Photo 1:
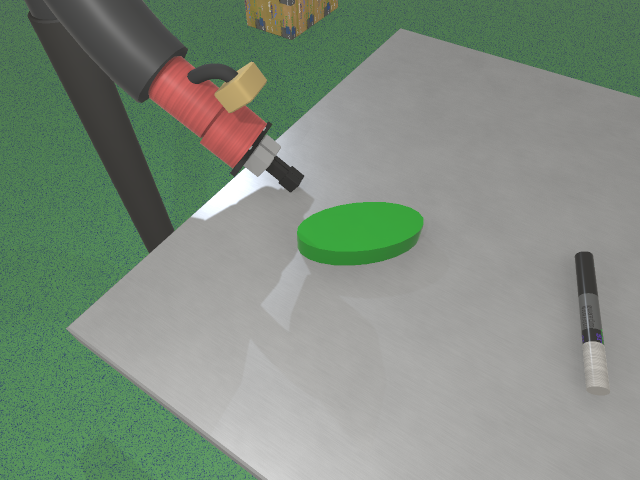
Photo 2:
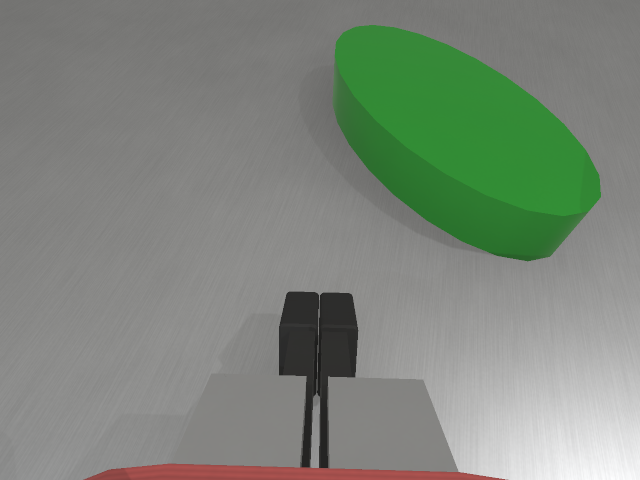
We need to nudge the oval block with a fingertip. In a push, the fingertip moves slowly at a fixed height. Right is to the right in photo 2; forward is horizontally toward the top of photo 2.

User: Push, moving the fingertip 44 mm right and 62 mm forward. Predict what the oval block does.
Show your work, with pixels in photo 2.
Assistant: The push goes from (318, 323) to (437, 170).
In photo 2, it goes mostly up.
The center of mass is at (437, 123). Projected to the push's height, it's at (435, 128).
The push's line passes right of the center of mass.
Pushing up, right of the center of mass, turns it counterclockwise.
Answer: It slides, and turns counterclockwise by about 10° (seen from above).

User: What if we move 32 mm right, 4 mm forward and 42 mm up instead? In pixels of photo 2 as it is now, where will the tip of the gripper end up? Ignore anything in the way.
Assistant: (482, 212)
